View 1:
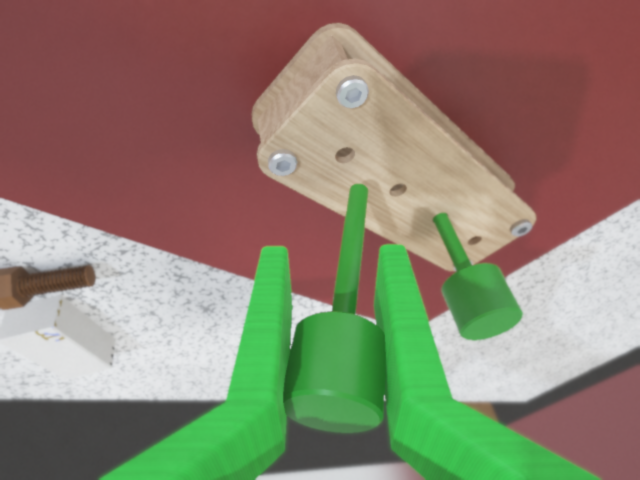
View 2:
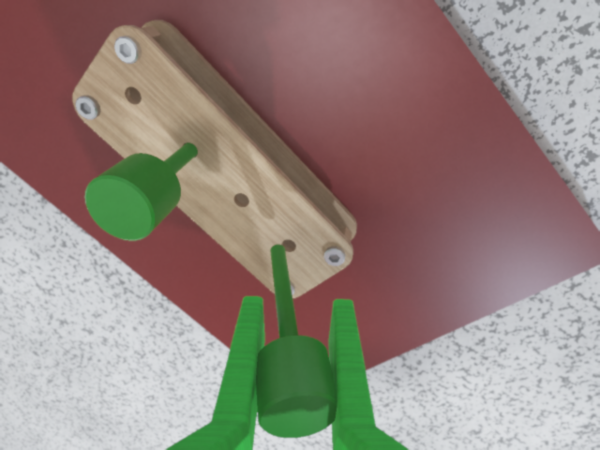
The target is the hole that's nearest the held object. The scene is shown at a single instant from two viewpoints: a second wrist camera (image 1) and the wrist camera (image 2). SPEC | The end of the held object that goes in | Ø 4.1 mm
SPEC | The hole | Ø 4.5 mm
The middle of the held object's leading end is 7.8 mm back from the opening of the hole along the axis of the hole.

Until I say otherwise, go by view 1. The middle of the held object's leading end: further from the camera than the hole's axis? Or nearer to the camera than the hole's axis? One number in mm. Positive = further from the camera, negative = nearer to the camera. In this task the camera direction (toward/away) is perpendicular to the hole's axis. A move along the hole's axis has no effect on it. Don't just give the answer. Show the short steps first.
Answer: View 1: tip at [358, 190], hole at [345, 155]
View 2: tip at [277, 250], hole at [288, 245]
Let g be the gap along the axis, d the offset away from view 1's camera, and s the offset to the right in view 1
s ≈ 0.4 mm
In view 1 it looks 8.0 mm out along the axis: 0.67 g + 0.74 d = 8.0
In view 2 it looks 2.2 mm out along the axis: 0.6 g - 0.68 d + 0.43 s = 2.2
Solving: g = 7.7 mm, d = 3.8 mm
So: 3.8
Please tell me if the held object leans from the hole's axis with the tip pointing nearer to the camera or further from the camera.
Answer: further
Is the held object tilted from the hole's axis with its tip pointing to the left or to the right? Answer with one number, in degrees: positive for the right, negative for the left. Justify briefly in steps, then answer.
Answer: Tip at [358, 190]
30 mm back along its center line: [344, 308]
If it were straight, that would be at [399, 312]
The difference has a component of 51.0 px to the left
At about 5.86 px/mm, that's 51.0 / 5.86 = 8.7 mm
Its rear end leans asin(8.7 / 30) = 17° that way, so its tip points to the right
So: 17
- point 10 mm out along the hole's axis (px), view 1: [355, 186]
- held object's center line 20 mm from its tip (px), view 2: [284, 303]
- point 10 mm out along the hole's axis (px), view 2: [280, 266]
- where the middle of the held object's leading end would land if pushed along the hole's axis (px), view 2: [284, 235]
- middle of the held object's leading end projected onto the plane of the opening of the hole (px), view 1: [350, 166]
